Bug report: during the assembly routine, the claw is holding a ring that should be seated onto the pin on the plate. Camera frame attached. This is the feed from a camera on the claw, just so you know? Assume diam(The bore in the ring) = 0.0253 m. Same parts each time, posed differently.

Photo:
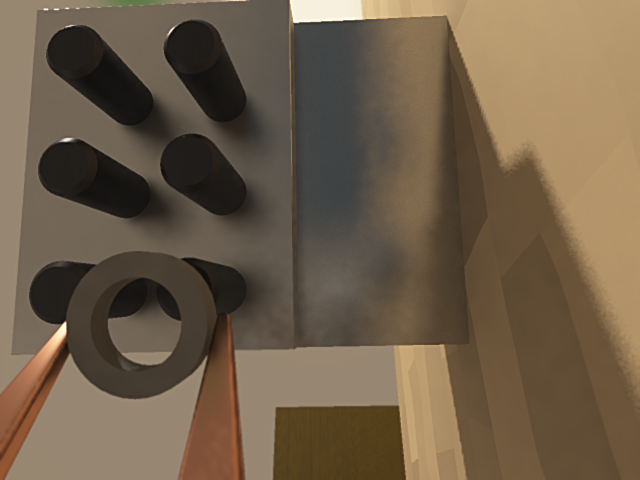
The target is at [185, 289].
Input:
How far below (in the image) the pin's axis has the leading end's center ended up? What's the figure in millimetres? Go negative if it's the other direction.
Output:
+8.7
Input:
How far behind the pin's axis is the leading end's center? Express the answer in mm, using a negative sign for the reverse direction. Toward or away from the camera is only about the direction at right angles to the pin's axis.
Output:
+6.5
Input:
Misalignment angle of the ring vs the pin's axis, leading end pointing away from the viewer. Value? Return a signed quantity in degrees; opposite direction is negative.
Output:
-2
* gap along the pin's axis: 11.0 mm

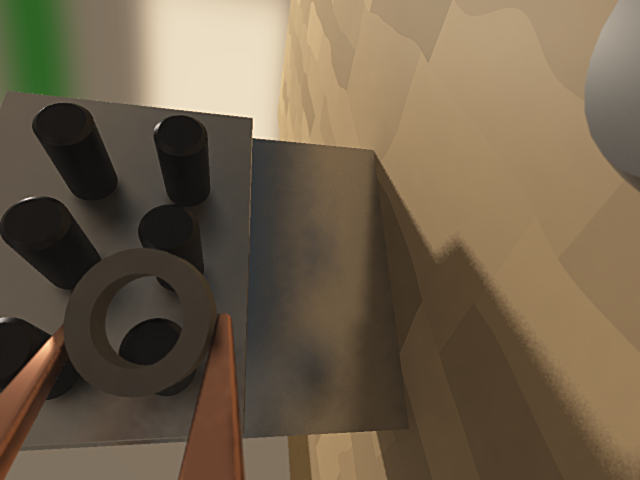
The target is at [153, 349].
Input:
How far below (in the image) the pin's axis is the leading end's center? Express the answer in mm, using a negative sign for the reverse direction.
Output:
-6.3
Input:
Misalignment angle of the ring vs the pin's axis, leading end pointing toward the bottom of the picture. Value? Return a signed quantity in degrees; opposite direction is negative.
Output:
-15
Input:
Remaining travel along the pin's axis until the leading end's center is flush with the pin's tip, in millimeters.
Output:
Can't tell exactly when looking along the axis: about 9 to 24 mm. A look from the side would settle it.

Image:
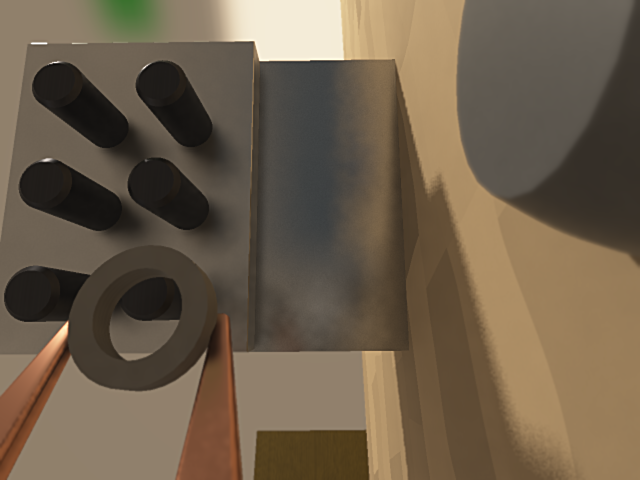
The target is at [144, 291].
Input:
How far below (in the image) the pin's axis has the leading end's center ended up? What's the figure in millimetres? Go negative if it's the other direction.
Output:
+8.3
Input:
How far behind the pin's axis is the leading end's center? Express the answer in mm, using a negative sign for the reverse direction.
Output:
-16.0
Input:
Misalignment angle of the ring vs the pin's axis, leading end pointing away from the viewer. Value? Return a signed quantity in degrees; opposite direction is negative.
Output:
-7
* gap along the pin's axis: 28.8 mm

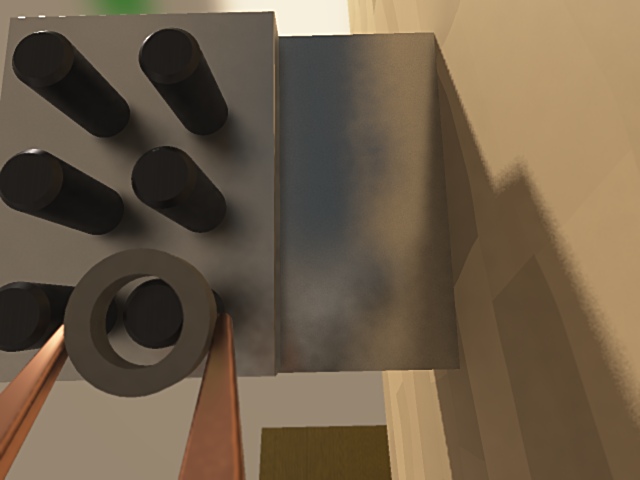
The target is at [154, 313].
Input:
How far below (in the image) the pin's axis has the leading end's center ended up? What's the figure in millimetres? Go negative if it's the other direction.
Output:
+1.9
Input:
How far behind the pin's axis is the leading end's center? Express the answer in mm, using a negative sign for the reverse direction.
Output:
+1.1
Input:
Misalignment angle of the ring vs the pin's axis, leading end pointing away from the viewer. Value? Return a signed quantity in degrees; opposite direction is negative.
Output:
0
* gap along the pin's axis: 1.3 mm

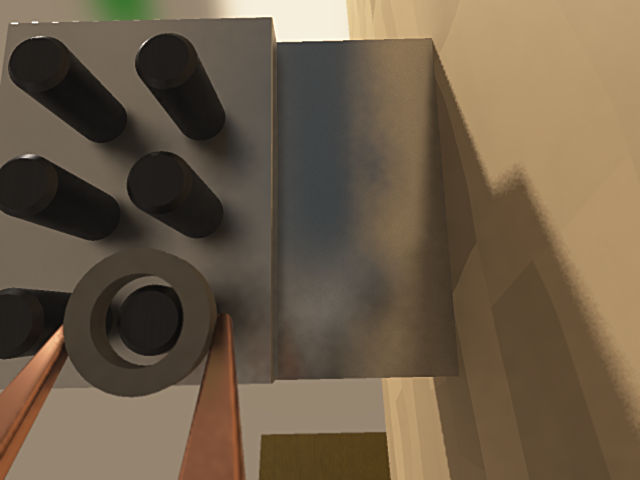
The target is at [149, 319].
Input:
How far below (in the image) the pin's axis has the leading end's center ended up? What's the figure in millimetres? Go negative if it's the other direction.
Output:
0.0
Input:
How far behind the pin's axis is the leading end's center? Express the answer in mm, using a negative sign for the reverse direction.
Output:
0.0
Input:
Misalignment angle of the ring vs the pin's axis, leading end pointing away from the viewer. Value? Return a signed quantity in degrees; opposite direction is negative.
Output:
0
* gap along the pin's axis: 0.1 mm

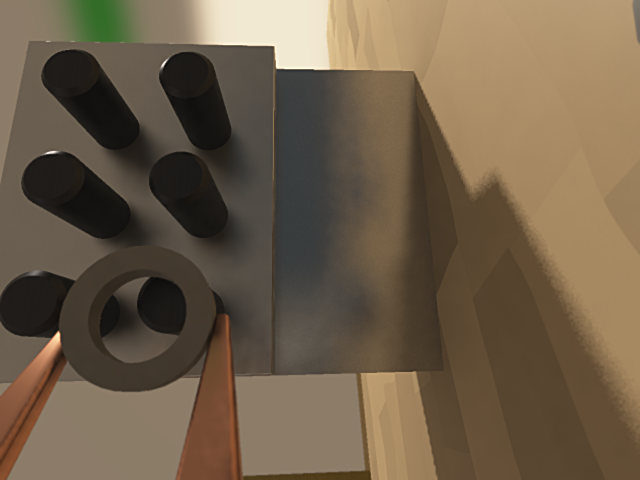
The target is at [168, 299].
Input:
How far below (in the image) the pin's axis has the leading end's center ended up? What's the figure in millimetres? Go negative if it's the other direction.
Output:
+7.3
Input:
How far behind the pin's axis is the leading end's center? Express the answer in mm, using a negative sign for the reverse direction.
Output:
+0.8
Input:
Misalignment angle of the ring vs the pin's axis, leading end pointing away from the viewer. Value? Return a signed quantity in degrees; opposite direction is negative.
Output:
+2
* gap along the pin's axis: 8.9 mm

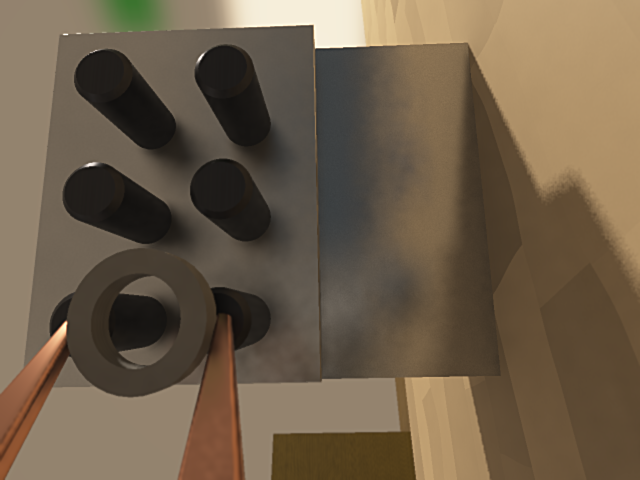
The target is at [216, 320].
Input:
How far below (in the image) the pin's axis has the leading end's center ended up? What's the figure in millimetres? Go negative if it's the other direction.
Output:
-1.0
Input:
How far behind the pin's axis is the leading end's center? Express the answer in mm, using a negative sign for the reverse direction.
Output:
+17.5
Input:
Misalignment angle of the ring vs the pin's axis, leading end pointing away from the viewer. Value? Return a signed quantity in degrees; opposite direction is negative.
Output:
-4
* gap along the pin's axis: 6.0 mm

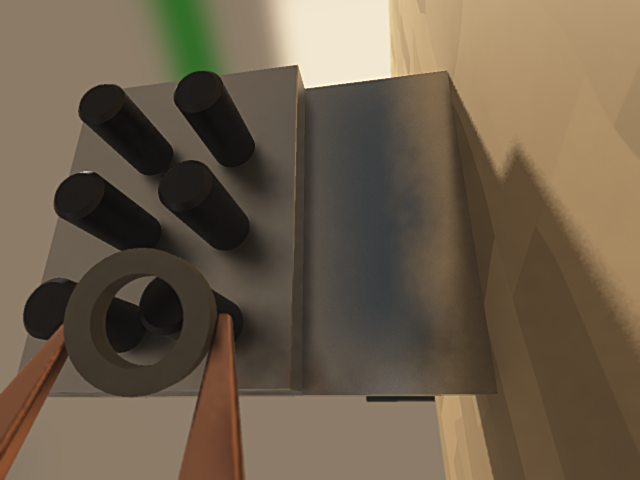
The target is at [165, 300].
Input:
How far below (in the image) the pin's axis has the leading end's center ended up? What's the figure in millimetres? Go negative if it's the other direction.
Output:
+6.8
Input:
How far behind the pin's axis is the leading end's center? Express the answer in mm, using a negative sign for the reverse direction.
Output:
-2.6
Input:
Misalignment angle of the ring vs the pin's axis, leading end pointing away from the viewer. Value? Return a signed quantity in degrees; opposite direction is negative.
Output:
+13
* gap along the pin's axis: 7.4 mm
